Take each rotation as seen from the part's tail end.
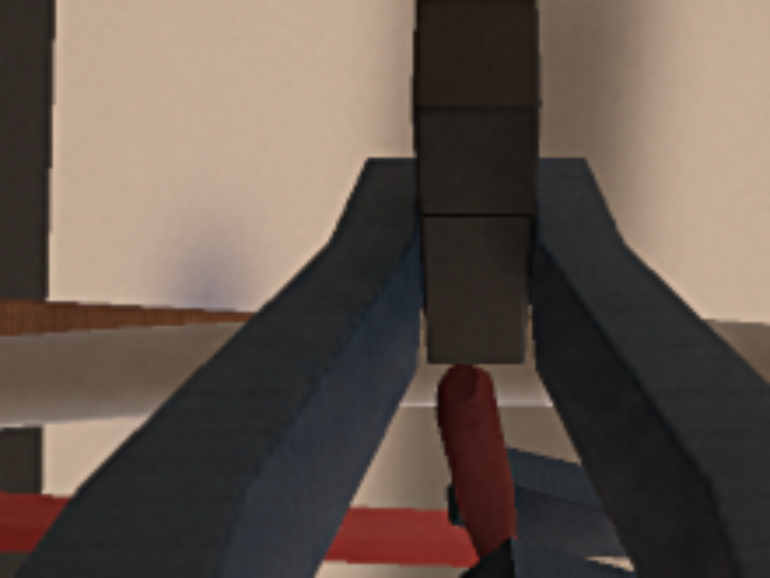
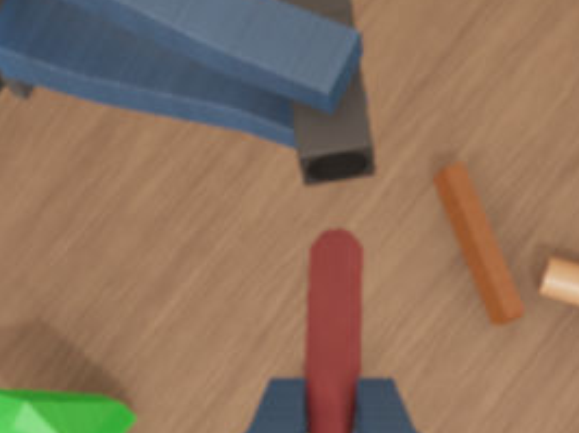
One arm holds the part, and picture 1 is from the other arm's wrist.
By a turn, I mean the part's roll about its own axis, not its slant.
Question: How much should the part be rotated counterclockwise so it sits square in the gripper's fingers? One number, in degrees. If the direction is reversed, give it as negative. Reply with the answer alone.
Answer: -9.4

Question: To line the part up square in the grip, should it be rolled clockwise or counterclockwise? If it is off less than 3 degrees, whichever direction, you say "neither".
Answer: Clockwise

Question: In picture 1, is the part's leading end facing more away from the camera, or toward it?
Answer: Toward
